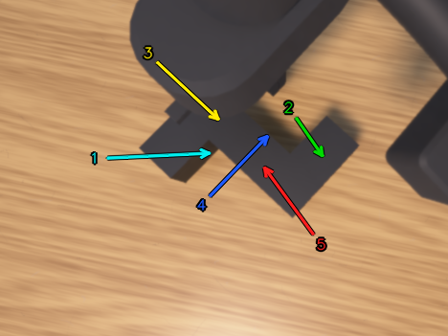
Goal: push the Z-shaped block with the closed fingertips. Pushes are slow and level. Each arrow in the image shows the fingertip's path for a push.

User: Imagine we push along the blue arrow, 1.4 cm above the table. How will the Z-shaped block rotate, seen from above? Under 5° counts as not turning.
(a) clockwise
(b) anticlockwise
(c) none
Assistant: c
